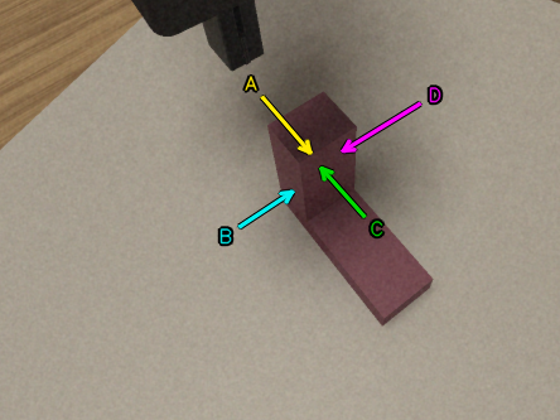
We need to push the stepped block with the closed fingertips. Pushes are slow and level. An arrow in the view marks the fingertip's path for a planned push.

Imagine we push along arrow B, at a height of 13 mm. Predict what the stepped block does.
It slides, and turns clockwise by about 15° (seen from above).
